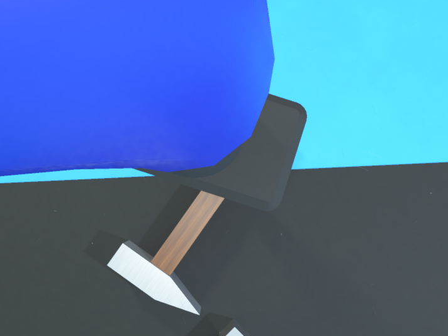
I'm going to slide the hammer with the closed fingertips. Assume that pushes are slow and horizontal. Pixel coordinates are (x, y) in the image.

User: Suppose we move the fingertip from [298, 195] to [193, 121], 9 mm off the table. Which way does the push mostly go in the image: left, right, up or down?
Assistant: left

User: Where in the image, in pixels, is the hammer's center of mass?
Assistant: [158, 266]

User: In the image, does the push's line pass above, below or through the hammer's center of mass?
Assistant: Above it

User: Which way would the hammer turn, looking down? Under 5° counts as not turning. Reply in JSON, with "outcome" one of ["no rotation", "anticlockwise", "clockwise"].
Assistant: {"outcome": "anticlockwise"}
